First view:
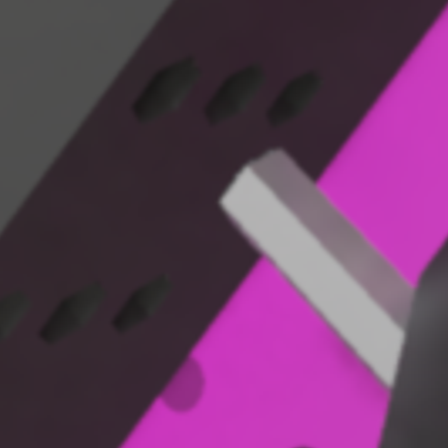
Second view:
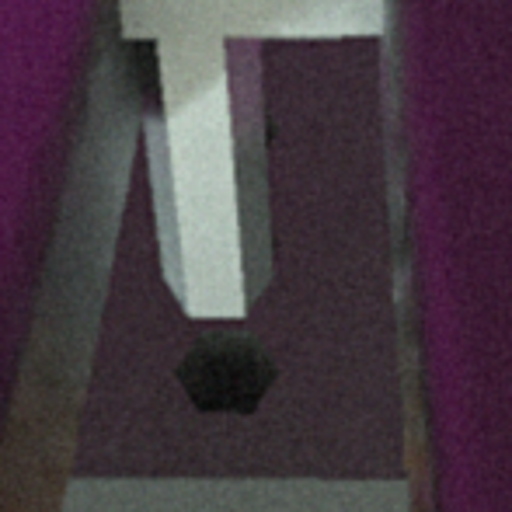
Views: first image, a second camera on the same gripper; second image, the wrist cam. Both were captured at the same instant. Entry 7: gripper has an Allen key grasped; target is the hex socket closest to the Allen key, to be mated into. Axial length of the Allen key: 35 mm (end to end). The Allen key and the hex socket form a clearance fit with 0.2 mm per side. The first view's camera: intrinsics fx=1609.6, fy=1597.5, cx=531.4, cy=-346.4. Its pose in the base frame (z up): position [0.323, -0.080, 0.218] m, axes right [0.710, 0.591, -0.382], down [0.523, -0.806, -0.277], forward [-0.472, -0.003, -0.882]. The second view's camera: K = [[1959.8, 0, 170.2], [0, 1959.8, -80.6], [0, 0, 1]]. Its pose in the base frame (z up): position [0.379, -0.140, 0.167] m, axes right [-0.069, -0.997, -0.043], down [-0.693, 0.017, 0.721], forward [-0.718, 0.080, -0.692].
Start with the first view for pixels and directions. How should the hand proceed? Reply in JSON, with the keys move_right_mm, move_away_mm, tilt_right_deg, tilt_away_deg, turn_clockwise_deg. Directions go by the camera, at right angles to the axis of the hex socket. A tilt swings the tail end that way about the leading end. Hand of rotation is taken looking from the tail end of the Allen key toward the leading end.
{"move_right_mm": 0.0, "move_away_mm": 0.0, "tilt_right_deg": 0, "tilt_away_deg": 0, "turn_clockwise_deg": 0}
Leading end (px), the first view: (251, 180)
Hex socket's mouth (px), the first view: (167, 90)
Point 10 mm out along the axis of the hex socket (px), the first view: (236, 164)
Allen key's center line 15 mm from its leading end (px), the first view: (366, 303)
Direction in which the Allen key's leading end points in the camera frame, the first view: [-0.71, -0.52, 0.47]
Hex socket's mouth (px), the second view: (227, 371)
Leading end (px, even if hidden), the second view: (218, 279)
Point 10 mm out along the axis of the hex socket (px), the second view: (220, 296)
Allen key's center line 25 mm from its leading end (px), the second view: (196, 44)
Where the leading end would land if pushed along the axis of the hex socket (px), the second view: (227, 371)
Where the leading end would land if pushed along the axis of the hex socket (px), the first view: (167, 90)
